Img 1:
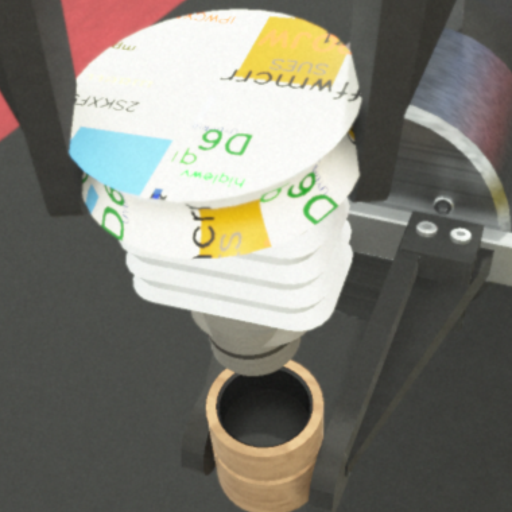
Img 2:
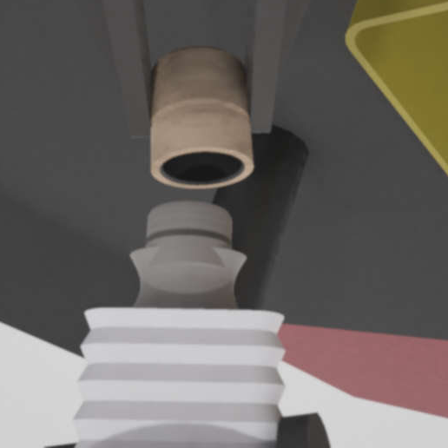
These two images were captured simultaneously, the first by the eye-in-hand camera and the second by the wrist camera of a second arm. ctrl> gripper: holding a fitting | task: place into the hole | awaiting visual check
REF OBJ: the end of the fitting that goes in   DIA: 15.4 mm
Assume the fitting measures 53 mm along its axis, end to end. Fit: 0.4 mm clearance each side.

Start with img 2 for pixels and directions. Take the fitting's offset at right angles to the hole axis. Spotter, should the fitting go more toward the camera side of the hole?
No

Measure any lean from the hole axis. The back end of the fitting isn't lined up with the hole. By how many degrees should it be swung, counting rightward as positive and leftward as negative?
+4°

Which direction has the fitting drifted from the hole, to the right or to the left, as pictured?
It has drifted to the left.

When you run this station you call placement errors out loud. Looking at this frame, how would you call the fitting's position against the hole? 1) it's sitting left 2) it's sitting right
1
